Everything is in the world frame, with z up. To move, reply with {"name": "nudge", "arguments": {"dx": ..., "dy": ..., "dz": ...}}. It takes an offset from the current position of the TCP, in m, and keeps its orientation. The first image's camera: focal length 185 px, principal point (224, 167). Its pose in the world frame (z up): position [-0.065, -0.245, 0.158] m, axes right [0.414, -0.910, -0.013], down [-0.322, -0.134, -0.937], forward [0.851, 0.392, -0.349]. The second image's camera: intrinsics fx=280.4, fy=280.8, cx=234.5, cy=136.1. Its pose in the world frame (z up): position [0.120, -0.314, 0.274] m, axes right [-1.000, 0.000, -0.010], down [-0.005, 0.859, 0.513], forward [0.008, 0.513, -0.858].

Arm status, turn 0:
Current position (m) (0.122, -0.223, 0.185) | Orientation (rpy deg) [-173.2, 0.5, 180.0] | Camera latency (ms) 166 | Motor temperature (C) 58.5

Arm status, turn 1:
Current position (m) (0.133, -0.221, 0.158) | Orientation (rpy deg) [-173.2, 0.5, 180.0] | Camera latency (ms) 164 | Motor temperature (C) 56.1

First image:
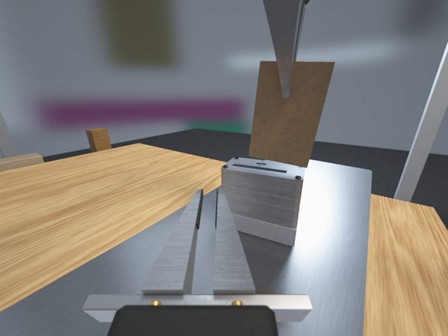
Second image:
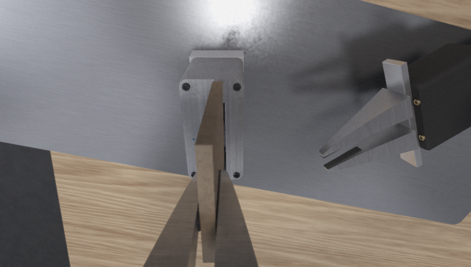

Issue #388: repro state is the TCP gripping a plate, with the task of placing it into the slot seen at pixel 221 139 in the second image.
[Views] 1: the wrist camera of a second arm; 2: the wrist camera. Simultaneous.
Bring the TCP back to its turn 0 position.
{"name": "nudge", "arguments": {"dx": -0.011, "dy": -0.002, "dz": 0.027}}

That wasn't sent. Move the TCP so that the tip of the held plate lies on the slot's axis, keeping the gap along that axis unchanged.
{"name": "nudge", "arguments": {"dx": -0.001, "dy": 0.020, "dz": 0.000}}

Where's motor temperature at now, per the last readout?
56.1 C
